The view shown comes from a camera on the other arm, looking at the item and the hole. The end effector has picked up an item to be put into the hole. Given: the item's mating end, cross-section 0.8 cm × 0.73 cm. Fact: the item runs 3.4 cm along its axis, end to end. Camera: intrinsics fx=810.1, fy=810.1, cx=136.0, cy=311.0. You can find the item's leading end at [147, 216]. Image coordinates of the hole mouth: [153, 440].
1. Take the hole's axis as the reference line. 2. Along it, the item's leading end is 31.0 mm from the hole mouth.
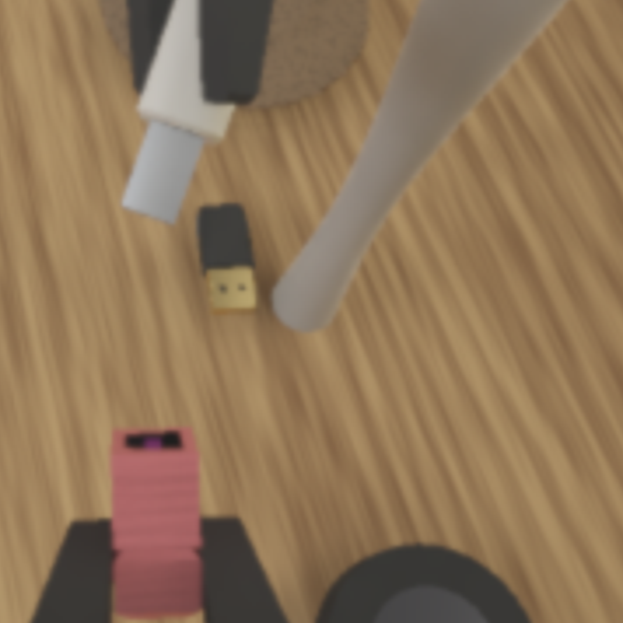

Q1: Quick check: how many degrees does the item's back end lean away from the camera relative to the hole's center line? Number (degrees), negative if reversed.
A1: 0
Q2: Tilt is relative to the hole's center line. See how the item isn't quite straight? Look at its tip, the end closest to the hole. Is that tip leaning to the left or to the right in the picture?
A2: Left
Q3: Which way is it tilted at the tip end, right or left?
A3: left
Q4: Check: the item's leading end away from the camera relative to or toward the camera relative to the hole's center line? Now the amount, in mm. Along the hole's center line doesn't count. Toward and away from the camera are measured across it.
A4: 0.0 mm
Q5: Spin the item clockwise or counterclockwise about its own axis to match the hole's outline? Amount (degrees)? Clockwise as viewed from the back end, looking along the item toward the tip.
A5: Hard to tell from this view: somewhere between 8° clockwise and 20° counterclockwise. I'd look again from closer, or from another side.
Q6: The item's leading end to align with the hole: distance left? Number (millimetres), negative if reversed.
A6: 0.0
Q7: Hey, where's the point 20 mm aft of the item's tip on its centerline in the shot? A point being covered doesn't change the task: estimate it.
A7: [199, 71]
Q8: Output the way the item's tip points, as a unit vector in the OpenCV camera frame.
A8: [-0.34, 0.93, 0.13]
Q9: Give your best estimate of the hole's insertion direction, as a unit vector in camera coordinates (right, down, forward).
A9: [0.03, 0.99, 0.14]
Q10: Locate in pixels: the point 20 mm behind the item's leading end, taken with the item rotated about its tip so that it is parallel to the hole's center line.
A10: [143, 61]
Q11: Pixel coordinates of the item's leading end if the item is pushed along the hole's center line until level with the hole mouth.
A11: [153, 440]
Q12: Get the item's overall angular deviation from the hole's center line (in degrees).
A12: 21°
